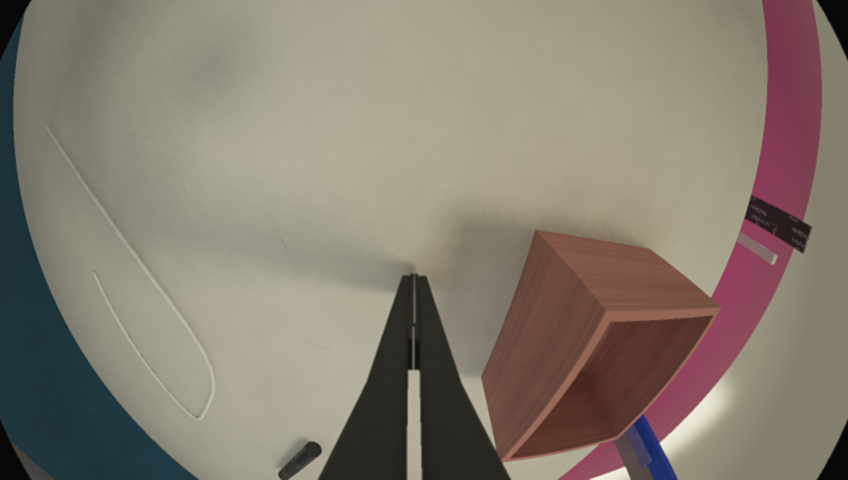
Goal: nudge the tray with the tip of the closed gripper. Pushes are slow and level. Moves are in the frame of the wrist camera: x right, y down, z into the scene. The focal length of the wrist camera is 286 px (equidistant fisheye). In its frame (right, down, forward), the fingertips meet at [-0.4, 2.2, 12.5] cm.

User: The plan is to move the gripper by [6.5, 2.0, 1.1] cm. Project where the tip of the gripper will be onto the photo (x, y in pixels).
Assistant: [541, 320]

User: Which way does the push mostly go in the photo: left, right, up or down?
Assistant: right

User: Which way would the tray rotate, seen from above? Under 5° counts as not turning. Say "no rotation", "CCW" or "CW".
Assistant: no rotation
